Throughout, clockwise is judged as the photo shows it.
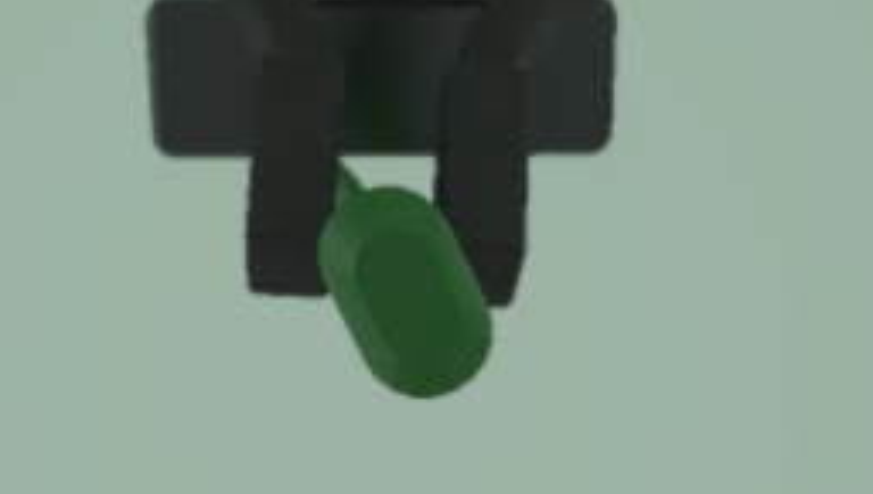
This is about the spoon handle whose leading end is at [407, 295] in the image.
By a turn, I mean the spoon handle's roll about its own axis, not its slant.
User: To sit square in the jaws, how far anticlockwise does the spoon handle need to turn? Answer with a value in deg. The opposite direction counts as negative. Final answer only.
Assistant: -29.7
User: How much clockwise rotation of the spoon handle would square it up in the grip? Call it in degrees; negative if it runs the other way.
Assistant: 29.7
